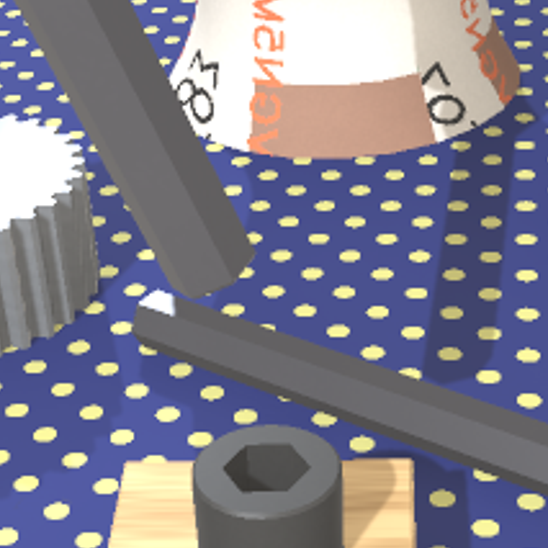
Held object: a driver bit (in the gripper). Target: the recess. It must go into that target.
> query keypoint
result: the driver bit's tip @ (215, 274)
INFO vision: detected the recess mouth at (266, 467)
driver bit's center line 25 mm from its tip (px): (92, 40)
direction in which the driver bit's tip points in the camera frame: [0.44, 0.71, 0.55]
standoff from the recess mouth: 24.8 mm
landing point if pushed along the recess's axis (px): (232, 477)
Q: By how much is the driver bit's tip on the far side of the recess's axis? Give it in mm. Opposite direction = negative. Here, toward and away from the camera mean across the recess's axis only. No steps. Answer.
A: -1.3
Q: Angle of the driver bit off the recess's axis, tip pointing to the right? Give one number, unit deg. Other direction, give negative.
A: +21
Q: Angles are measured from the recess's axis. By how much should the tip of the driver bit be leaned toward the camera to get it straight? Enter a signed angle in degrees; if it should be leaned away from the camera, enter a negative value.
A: -3°
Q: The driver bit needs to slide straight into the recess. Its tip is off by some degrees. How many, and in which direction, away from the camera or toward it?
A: 3 degrees, toward the camera.
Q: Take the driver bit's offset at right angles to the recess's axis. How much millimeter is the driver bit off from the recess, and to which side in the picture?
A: 3.7 mm to the left
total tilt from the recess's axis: 21°
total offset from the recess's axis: 3.9 mm
